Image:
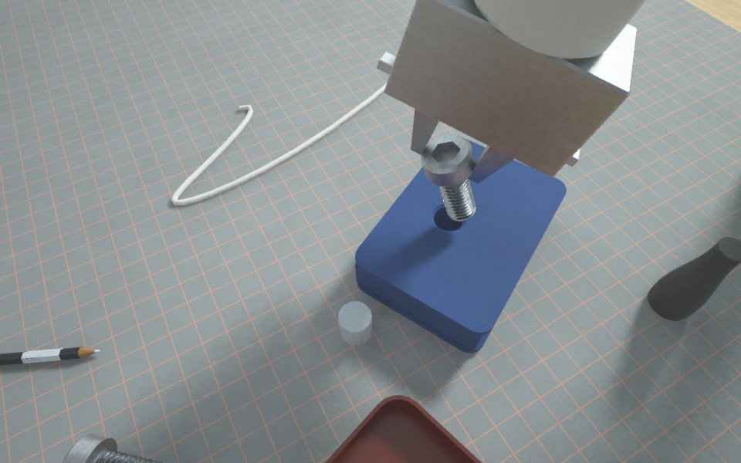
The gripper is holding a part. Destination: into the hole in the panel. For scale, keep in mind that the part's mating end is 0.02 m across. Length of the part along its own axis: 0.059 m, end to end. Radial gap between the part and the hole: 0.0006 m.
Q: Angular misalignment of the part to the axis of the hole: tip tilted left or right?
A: Right
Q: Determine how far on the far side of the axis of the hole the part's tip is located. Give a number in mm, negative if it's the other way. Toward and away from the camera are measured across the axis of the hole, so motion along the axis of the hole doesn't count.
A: -1.4
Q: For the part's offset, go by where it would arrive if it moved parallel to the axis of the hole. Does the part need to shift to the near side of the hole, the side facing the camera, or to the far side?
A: far
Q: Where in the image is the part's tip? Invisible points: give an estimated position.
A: (461, 210)
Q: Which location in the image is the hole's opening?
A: (448, 217)
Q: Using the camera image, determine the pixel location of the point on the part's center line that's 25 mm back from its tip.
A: (455, 187)
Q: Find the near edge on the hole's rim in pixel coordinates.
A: (445, 229)
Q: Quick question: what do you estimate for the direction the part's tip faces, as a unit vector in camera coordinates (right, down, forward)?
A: [0.31, 0.56, 0.77]
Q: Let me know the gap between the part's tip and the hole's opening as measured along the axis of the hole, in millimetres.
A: 13.0
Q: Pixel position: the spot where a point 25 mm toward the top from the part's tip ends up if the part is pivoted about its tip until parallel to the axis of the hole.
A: (467, 187)
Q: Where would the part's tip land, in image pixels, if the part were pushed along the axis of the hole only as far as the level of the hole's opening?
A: (458, 221)
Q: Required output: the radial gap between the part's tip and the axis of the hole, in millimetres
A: 7.6
